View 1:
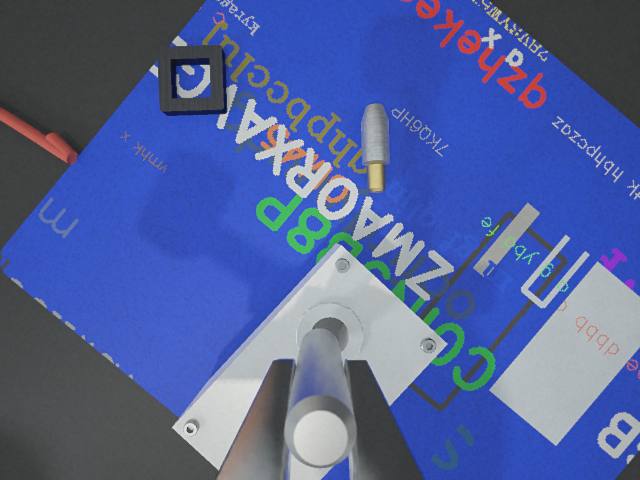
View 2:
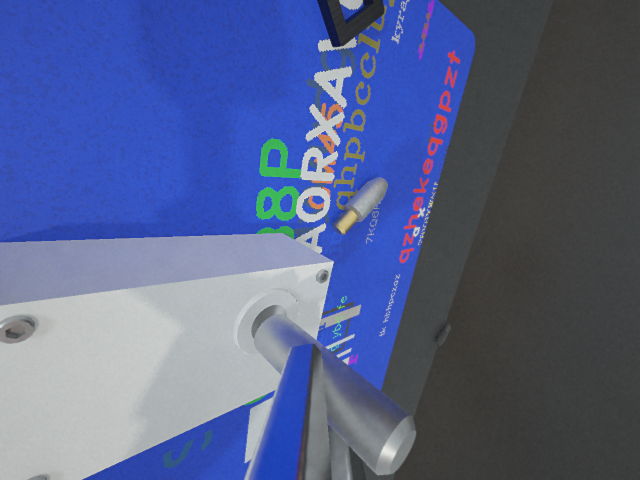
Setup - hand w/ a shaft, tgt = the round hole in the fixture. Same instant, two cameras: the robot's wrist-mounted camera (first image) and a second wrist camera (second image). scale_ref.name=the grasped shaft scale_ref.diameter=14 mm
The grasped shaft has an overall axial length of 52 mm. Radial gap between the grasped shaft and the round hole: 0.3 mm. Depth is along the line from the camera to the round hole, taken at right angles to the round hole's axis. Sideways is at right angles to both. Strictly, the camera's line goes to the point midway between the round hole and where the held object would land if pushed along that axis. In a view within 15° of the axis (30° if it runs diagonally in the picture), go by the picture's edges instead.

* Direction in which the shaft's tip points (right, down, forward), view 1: [0.00, 0.03, 1.00]
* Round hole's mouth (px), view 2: (269, 323)

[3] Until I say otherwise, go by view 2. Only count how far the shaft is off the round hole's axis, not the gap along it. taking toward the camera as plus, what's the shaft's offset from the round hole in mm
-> +3.8 mm

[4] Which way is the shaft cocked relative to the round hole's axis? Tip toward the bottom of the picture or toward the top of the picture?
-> Down

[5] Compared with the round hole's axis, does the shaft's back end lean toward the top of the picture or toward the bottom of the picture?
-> Up
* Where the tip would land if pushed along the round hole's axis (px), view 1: (319, 341)

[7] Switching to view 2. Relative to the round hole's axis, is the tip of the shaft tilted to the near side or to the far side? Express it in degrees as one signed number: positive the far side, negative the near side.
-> 0
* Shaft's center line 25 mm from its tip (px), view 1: (319, 376)
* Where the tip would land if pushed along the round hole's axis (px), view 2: (260, 321)
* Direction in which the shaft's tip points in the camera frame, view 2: [-0.68, -0.31, 0.67]
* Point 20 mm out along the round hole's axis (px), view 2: (304, 357)
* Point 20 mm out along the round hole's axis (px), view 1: (331, 358)
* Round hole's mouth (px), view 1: (329, 336)
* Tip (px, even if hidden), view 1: (319, 346)
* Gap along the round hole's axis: 5.4 mm
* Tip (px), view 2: (269, 330)
